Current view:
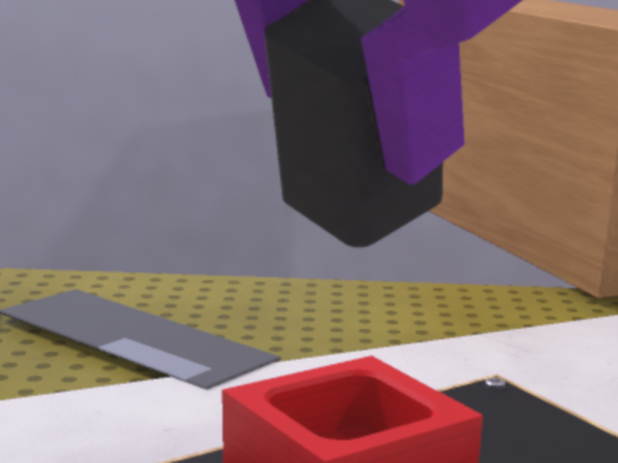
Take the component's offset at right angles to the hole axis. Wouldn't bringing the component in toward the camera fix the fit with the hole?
Yes
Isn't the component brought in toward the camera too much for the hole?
No
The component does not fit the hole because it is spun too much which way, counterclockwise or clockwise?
counterclockwise
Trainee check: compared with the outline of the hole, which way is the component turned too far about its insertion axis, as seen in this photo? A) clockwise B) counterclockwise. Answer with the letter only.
B
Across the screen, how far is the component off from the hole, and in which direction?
0.9 mm to the right
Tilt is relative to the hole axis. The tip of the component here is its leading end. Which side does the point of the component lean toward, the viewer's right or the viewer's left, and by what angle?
The viewer's right, 3.7°
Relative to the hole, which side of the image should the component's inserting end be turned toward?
Left
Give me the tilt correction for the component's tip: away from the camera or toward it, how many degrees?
Toward the camera, 23.4°
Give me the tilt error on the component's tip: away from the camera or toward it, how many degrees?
Away from the camera, 23.4°
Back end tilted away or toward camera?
toward
